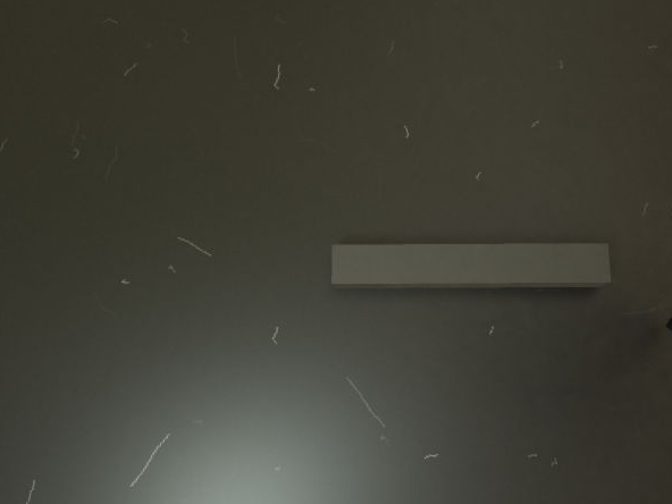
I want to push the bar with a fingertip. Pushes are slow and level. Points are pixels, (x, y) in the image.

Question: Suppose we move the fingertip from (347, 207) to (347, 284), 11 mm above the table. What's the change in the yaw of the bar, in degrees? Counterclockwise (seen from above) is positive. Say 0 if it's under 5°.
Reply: 15
